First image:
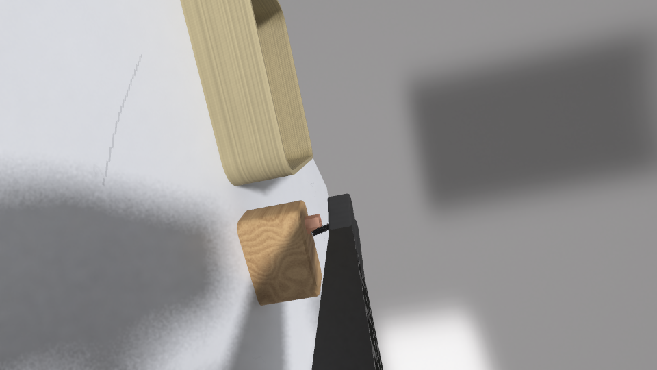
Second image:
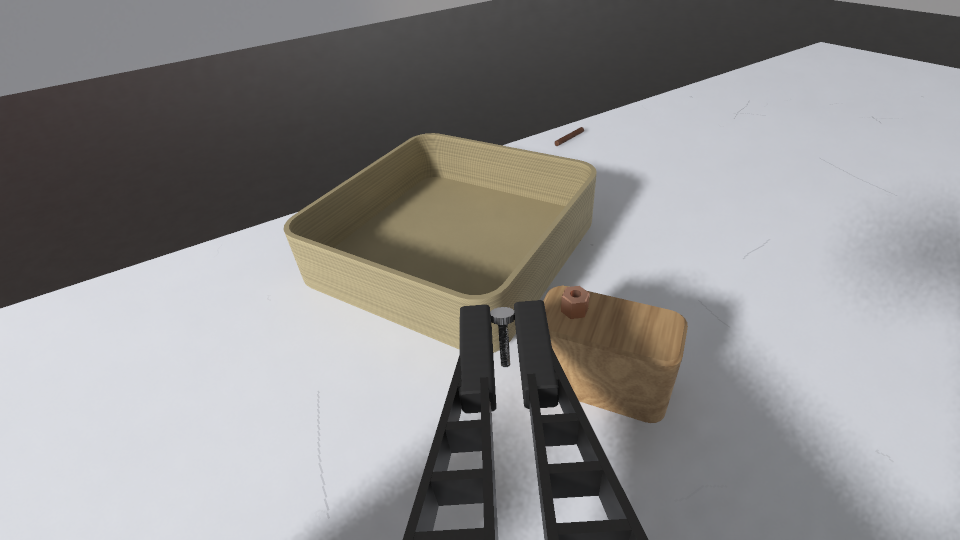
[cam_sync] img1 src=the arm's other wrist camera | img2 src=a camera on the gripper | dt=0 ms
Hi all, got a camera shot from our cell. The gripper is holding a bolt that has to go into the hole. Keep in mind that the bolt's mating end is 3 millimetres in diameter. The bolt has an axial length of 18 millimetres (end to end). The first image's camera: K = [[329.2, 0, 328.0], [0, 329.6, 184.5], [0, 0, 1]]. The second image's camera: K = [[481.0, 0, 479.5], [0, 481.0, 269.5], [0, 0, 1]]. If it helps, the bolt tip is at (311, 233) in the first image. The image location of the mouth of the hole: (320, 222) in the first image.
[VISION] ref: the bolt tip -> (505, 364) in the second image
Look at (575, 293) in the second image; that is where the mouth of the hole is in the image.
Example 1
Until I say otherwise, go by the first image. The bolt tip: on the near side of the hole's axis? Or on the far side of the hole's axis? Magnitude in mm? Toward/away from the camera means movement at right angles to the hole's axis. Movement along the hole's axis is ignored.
40 mm to the near side
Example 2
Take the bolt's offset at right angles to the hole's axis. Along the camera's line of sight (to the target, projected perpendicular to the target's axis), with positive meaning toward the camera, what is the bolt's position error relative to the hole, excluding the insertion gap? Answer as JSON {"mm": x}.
{"mm": 40}
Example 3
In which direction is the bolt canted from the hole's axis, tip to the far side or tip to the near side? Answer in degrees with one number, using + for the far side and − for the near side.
-12.0
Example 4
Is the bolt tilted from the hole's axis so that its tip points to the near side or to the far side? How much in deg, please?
12.0° to the near side
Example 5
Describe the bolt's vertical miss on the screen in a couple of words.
Too far down
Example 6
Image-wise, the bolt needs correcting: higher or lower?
Higher
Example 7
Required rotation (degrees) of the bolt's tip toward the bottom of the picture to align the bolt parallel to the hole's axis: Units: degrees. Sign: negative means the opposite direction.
-13.1
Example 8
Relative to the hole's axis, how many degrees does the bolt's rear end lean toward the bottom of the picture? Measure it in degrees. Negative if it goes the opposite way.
-13.1
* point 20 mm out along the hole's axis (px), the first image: (357, 216)
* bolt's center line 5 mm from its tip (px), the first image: (322, 229)
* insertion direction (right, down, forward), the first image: [-0.98, 0.19, 0.08]
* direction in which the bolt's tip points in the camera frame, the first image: [-0.91, 0.38, -0.15]
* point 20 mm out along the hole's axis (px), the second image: (579, 247)
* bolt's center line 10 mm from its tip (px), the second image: (503, 335)
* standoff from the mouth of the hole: 1 mm
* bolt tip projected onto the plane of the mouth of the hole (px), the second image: (505, 366)
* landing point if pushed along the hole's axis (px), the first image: (310, 234)
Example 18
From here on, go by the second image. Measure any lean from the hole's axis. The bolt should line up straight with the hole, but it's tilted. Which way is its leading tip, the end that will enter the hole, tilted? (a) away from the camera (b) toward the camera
b
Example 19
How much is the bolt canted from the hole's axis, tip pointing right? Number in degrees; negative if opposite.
2.6
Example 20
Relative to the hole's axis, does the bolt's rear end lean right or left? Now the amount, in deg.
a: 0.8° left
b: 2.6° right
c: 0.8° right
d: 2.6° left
d
